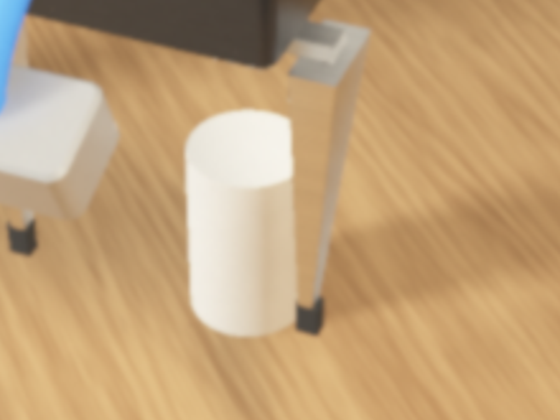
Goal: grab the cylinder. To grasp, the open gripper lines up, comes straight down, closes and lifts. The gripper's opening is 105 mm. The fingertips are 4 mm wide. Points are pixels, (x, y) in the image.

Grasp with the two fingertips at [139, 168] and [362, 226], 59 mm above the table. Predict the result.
It's held firmly, and lifts cleanly.
